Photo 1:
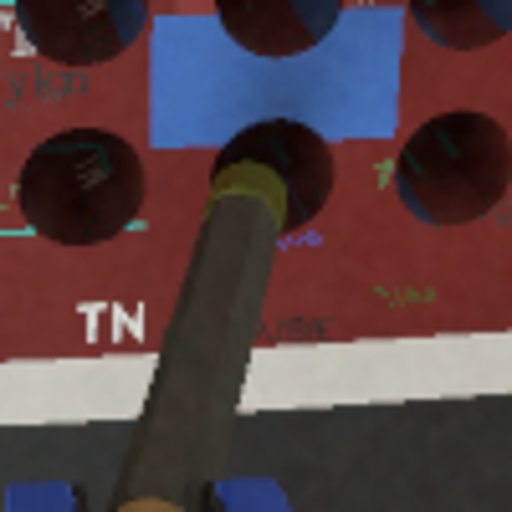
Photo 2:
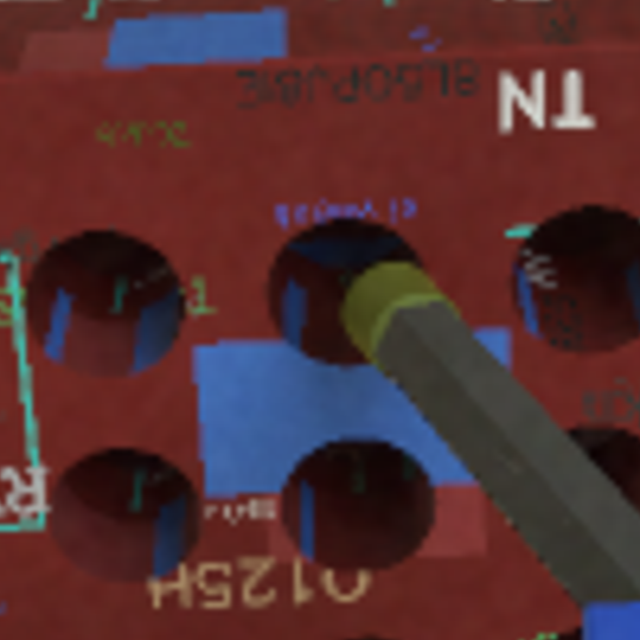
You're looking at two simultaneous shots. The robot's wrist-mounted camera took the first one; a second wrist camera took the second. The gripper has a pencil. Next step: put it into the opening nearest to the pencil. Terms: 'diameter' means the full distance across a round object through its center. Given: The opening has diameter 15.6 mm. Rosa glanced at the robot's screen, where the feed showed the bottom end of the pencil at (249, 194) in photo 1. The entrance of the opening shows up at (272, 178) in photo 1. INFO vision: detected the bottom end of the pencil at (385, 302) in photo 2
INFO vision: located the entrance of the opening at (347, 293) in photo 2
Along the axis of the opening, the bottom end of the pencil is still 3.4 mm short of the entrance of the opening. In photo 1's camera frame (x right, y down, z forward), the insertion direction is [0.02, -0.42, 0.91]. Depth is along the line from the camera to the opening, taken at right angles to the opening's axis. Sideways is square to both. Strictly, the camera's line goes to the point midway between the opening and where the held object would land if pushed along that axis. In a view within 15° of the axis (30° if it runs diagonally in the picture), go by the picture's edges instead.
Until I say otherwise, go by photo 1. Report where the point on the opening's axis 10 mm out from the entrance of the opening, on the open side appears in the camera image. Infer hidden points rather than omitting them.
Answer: (291, 214)

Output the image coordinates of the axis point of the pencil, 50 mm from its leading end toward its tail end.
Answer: (191, 403)

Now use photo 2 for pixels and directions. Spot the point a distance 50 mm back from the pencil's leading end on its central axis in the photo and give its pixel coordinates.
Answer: (606, 558)

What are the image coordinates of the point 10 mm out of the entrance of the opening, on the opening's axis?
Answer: (349, 338)

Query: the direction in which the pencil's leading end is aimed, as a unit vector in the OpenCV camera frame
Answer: [-0.30, -0.37, 0.88]

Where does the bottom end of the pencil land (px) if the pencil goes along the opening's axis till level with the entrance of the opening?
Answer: (384, 288)

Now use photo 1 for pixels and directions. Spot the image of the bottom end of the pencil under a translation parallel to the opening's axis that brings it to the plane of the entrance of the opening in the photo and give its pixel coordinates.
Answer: (244, 182)

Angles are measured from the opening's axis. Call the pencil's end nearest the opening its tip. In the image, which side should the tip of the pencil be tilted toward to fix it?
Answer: Left

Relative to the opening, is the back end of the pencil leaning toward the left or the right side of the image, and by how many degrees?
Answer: Toward the left side, 15.9 degrees
